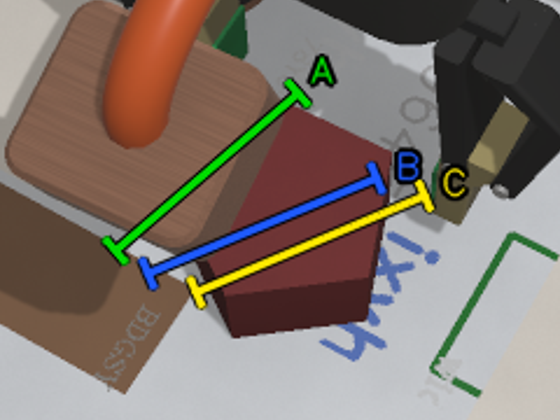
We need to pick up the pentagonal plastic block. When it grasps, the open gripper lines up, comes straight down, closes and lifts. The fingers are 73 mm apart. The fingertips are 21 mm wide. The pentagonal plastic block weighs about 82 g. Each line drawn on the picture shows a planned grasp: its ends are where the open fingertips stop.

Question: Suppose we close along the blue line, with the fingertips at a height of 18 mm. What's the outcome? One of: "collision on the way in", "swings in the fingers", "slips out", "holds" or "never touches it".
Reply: collision on the way in
